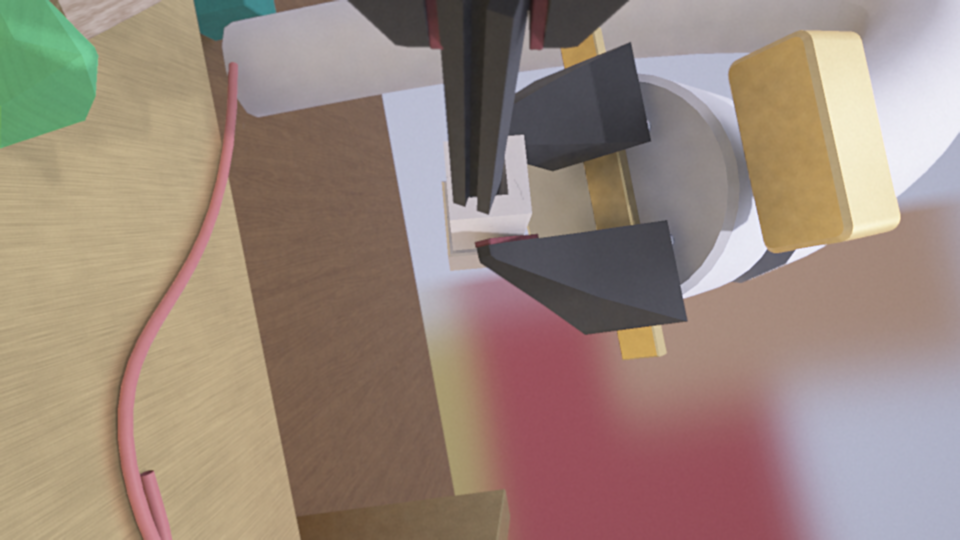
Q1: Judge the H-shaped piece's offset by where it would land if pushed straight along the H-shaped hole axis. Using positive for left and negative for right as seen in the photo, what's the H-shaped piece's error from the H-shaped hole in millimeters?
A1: +2 mm
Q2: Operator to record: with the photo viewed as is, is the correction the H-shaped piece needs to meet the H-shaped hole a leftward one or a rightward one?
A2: Rightward
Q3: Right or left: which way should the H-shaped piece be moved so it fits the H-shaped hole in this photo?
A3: right
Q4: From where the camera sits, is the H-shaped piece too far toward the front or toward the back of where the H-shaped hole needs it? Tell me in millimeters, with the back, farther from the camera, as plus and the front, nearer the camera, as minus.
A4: -7 mm
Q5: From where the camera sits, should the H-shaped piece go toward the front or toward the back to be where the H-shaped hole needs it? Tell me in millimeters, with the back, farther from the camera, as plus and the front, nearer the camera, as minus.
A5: +7 mm
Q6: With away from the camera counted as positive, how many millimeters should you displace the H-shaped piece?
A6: 7 mm
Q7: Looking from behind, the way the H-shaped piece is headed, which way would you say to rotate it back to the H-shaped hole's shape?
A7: Counterclockwise.
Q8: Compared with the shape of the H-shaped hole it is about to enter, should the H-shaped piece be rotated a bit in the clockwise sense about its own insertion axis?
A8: No
